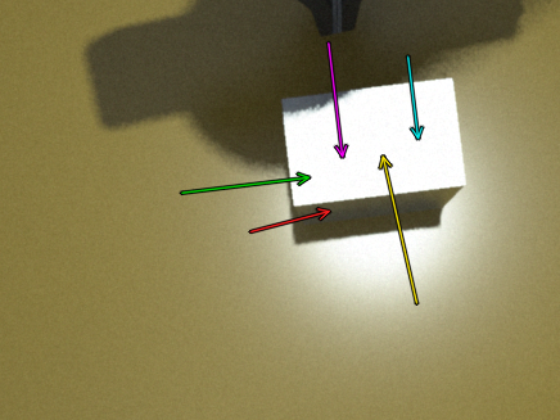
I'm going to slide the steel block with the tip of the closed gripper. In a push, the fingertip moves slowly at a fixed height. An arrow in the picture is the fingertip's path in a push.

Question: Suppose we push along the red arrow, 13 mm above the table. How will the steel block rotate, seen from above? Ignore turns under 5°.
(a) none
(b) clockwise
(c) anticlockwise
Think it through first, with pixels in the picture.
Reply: The push goes from (250, 231) to (328, 211).
In the picture, it goes mostly right.
The center of mass is at (370, 159). Projected to the push's height, it's at (369, 164).
The push's line passes below the center of mass.
Pushing right, below the center of mass, turns it counterclockwise.
Answer: c
